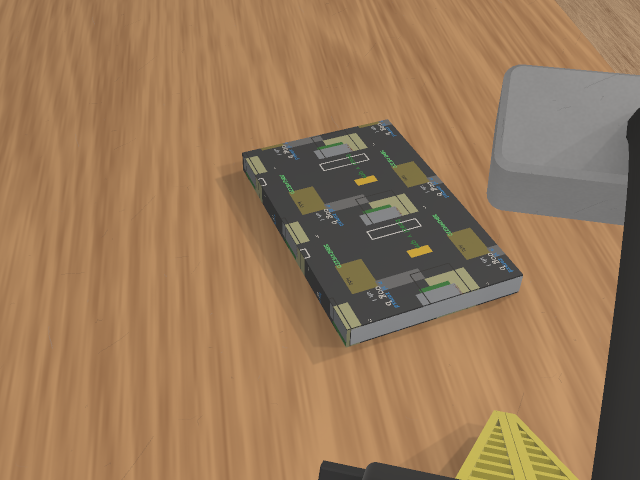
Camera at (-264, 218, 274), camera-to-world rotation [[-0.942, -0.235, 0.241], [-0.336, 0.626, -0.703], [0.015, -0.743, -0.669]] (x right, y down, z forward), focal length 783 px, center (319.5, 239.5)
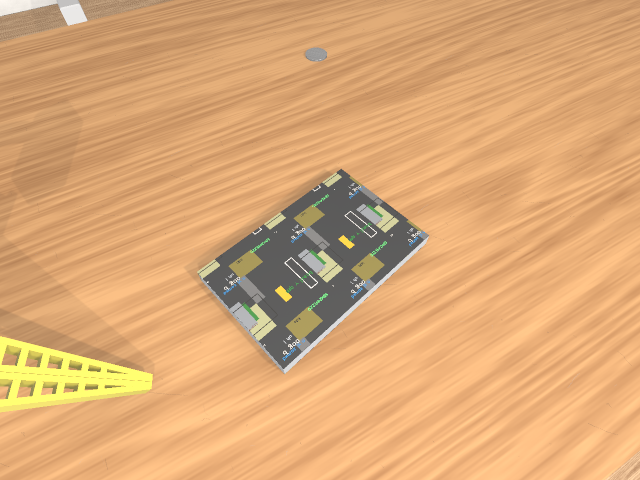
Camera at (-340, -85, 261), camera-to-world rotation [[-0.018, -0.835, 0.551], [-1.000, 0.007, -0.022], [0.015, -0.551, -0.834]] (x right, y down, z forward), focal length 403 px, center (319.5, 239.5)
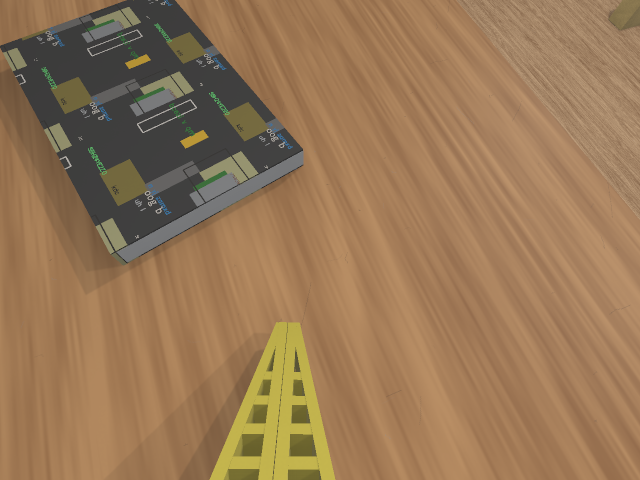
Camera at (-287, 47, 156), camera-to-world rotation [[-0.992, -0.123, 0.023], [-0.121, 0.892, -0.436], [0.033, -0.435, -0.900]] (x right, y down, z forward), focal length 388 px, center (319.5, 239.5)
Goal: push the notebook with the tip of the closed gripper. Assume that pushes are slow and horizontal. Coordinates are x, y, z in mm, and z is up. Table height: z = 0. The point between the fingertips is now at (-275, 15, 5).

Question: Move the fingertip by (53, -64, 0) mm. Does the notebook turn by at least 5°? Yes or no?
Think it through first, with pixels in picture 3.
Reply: The push goes from (288, 332) to (196, 179).
In picture 3, it goes mostly up.
The center of mass is at (146, 103).
The push's line passes through the center of mass.
Pushing up, through the center of mass, slides it with almost no turn.
Answer: No
